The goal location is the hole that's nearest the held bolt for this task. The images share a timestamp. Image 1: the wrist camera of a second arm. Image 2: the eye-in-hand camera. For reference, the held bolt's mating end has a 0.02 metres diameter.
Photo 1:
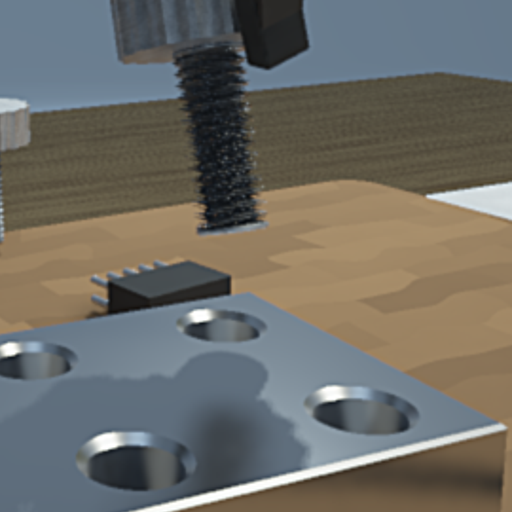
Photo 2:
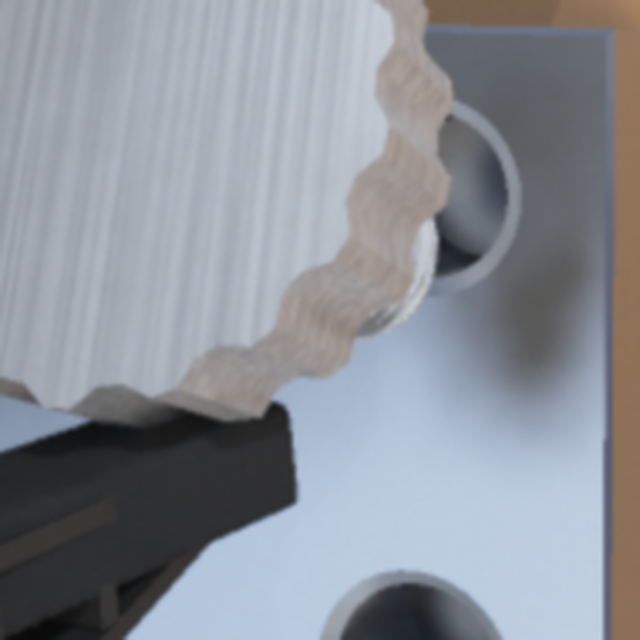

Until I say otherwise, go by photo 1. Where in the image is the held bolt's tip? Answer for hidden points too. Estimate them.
(232, 231)
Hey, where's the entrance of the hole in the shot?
(221, 325)
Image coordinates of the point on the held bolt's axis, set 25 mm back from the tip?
(219, 139)
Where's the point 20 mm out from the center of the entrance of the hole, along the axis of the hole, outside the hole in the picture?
(222, 256)
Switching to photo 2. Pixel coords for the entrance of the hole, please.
(422, 194)
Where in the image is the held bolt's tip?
(352, 252)
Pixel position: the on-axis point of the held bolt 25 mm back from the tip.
(277, 204)
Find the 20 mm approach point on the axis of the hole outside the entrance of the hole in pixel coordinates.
(375, 203)
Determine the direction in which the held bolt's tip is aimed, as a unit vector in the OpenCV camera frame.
[0.35, 0.37, 0.86]
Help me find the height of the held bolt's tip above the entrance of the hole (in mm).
28.5 mm
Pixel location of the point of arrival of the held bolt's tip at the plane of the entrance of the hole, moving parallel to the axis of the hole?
(422, 233)
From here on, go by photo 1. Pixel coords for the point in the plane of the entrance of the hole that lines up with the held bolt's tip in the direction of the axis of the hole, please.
(231, 331)
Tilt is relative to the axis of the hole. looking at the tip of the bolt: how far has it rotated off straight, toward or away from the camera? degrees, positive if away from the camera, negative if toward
-13°
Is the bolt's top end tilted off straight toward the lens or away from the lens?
Away from the lens, 13 degrees.
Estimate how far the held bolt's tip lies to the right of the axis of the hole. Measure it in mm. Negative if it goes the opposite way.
2.7
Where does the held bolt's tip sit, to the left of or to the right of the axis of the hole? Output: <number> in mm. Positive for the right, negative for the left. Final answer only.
2.7
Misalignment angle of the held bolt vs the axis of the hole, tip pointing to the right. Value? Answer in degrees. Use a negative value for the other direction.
9
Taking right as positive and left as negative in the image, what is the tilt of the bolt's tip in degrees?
9°
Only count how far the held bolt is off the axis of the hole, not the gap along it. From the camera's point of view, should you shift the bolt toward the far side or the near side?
The far side
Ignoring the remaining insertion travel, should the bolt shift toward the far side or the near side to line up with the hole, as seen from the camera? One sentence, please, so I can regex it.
It should shift toward the far side.
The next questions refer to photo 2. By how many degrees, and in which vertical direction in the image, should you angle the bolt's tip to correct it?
15° up
